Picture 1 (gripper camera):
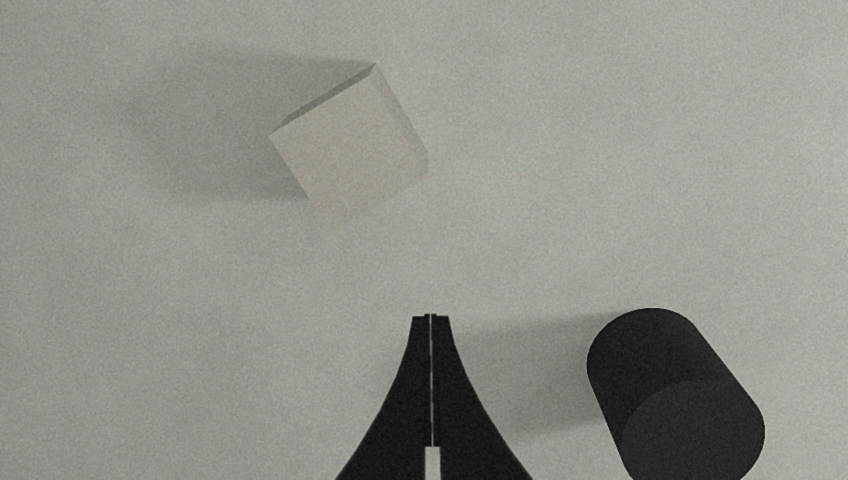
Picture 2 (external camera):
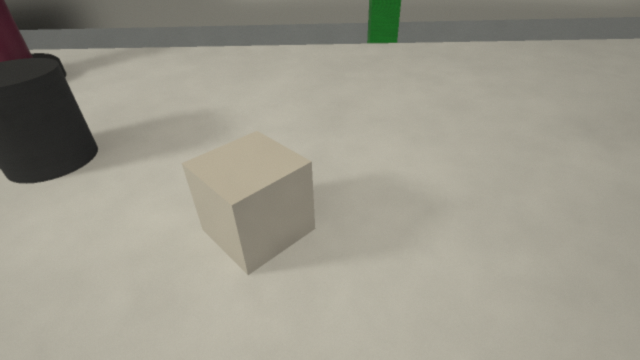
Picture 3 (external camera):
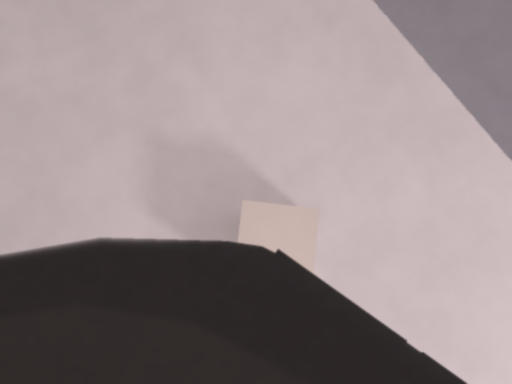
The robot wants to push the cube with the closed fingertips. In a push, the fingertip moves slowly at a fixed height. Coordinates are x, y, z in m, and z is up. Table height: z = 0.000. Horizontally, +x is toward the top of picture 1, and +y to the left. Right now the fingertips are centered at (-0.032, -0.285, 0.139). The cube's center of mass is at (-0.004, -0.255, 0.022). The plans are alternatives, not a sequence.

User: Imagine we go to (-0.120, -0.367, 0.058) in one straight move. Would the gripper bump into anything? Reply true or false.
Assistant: true

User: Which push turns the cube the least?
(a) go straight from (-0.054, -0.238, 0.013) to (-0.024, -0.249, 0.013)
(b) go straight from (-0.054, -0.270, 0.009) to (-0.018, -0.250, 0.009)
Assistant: (a)

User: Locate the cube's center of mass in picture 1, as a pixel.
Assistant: (354, 144)

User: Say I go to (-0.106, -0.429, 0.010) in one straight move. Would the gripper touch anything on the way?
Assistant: Yes.

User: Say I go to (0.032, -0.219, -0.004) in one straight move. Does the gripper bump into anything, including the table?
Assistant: Yes
